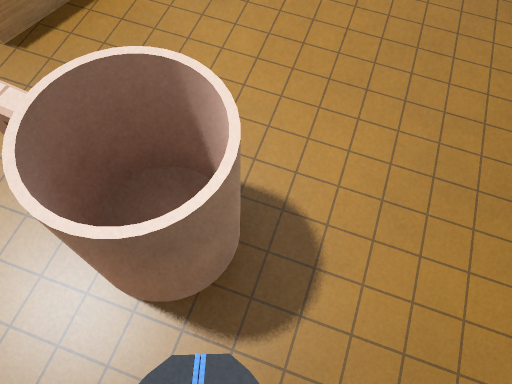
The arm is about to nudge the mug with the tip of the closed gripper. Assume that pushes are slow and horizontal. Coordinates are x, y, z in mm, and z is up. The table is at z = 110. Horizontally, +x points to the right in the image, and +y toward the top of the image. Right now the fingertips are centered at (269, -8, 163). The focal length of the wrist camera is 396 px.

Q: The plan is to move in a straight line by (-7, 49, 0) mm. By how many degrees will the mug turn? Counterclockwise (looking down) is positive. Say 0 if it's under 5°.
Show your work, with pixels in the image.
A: The push goes from (201, 363) to (191, 208).
In the image, it goes mostly up.
The center of mass is at (140, 190). Projected to the push's height, it's at (128, 166).
The push's line passes right of the center of mass.
Pushing up, right of the center of mass, turns it counterclockwise.
Answer: 11

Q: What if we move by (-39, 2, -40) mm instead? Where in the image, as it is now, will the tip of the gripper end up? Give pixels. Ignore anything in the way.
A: (109, 363)

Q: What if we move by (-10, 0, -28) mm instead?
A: (180, 368)

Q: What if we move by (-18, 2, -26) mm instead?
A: (155, 360)

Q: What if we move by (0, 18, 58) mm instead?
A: (180, 233)
